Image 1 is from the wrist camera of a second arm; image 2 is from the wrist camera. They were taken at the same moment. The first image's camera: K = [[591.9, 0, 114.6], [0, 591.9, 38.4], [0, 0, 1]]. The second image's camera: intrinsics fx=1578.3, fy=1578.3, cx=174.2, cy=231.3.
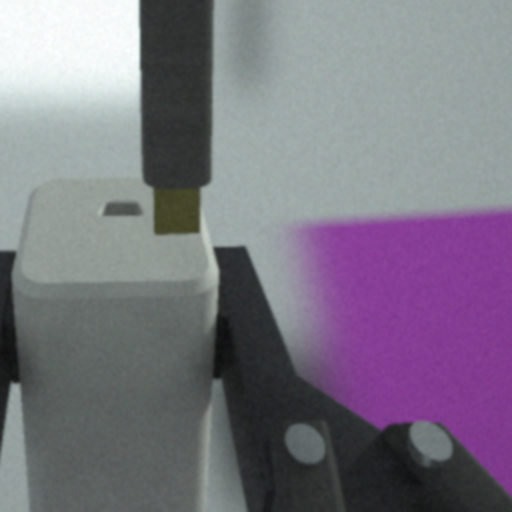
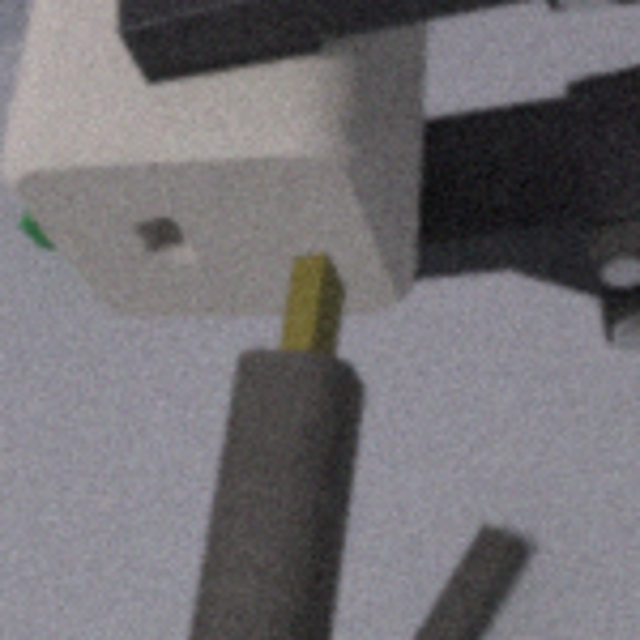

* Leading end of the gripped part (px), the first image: [176, 228]
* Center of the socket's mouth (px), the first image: [121, 208]
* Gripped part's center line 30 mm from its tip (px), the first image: [175, 26]
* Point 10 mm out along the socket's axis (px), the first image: [121, 157]
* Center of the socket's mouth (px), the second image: [162, 240]
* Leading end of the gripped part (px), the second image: [318, 270]
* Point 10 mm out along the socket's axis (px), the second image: [148, 345]
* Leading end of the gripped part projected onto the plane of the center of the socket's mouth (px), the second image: [325, 189]
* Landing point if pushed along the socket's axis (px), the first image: [174, 270]
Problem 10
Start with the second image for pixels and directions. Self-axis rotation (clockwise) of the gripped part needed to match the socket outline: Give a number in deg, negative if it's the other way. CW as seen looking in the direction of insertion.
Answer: 0
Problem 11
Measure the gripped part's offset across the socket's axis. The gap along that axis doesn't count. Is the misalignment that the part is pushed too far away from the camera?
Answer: No
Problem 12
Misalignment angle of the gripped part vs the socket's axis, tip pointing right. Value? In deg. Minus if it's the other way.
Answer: 3
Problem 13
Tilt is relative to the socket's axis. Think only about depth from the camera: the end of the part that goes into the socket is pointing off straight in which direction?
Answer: Toward the camera
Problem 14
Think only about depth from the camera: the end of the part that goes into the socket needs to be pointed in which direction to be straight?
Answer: Away from the camera
